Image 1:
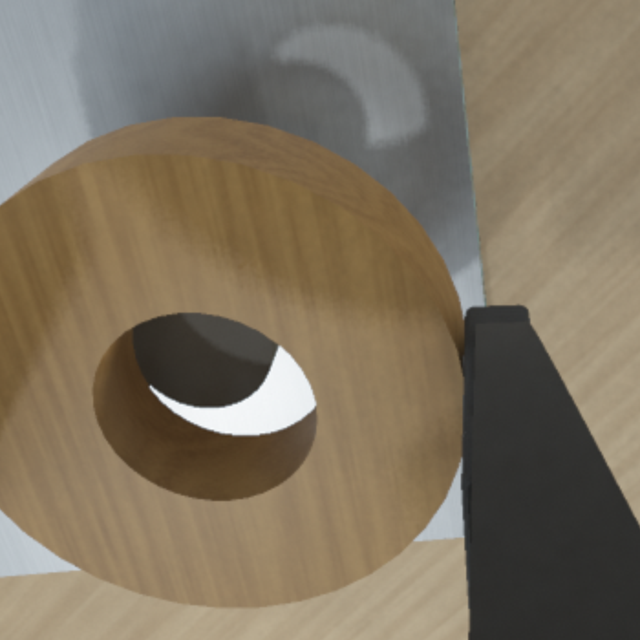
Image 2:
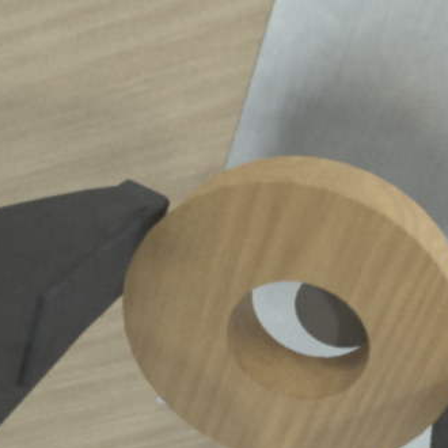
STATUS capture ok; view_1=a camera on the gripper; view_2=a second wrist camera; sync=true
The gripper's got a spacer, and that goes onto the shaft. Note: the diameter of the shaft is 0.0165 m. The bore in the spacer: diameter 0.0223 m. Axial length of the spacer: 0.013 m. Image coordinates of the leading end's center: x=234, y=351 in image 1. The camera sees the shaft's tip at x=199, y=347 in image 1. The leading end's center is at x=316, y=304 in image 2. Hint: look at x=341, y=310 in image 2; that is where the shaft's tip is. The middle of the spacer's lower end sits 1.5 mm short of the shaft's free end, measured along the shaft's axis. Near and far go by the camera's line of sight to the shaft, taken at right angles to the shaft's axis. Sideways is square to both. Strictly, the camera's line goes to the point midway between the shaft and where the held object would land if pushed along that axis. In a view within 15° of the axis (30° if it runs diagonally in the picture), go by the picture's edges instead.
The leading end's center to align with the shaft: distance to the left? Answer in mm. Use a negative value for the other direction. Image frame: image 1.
3.6

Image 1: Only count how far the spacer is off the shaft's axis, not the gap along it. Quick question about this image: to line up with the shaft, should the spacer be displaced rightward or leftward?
It should be displaced leftward.

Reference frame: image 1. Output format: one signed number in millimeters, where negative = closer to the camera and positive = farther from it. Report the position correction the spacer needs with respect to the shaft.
2.3

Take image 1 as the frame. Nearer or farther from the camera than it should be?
nearer

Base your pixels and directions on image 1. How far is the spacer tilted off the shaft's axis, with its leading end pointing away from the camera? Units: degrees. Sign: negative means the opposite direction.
0

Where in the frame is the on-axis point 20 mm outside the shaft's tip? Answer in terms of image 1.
x=149, y=442

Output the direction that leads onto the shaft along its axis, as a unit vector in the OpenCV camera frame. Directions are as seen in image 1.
[-0.04, -0.51, 0.86]

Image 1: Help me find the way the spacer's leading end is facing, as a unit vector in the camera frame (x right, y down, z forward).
[-0.04, -0.51, 0.86]

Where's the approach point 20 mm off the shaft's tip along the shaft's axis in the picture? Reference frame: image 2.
x=317, y=373

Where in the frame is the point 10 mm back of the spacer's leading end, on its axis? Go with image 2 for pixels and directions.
x=303, y=333

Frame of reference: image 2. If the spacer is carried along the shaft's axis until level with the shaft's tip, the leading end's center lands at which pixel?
x=318, y=300

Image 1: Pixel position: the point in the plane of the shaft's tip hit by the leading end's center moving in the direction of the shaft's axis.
x=237, y=345
